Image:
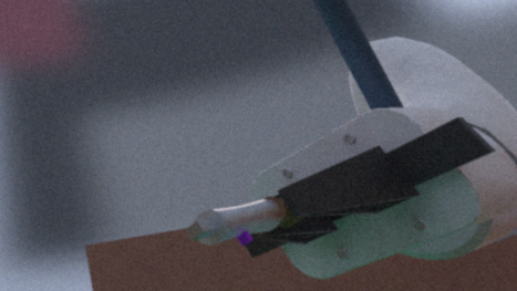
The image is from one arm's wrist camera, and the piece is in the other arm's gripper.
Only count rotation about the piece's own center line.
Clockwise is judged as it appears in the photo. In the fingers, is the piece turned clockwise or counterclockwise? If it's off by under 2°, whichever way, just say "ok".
Counterclockwise
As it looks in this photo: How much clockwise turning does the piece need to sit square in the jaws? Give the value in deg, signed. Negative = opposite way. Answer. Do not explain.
6
